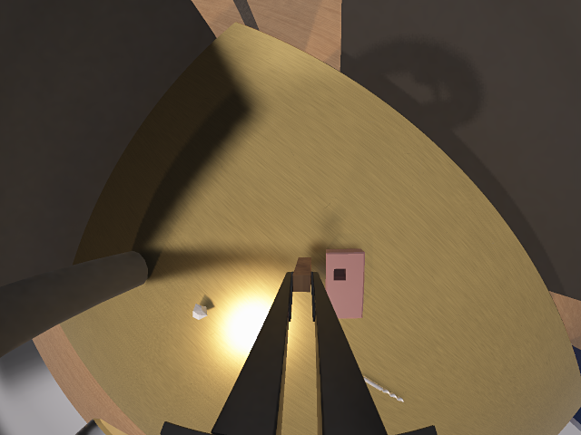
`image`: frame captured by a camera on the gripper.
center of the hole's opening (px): (339, 274)
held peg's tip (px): (304, 263)
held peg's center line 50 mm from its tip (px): (302, 280)
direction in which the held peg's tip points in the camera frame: [0.09, -0.02, 1.00]
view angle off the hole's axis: 12.8 degrees

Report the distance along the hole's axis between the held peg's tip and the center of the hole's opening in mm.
Can't tell exactly from nearly end-on: about 15 to 39 mm. A side view would help.
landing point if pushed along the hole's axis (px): (308, 257)
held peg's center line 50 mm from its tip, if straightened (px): (296, 276)

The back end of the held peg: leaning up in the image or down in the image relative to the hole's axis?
down

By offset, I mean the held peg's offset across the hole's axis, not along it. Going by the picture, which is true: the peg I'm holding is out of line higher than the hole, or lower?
higher

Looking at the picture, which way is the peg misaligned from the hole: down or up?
Up

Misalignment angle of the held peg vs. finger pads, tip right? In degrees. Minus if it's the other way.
2.5

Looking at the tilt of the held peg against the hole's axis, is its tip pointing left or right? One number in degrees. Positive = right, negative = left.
-3.7

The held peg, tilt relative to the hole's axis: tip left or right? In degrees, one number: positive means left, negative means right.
3.7
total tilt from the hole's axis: 4.6 degrees
